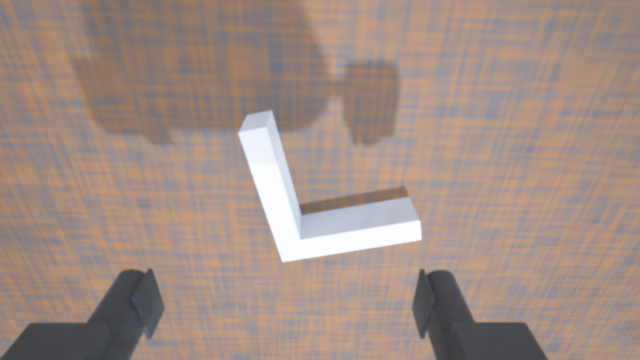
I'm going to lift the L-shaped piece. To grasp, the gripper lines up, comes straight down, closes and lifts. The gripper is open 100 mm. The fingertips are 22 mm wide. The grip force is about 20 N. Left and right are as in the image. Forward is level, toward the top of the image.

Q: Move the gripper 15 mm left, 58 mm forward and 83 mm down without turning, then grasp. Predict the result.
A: The fingers miss it, and close on air.

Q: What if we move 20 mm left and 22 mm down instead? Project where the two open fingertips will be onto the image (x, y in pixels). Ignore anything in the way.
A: (132, 251) and (357, 251)

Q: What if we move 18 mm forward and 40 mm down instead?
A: (184, 193) and (399, 194)

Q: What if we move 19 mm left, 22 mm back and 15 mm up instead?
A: (107, 359) and (367, 358)
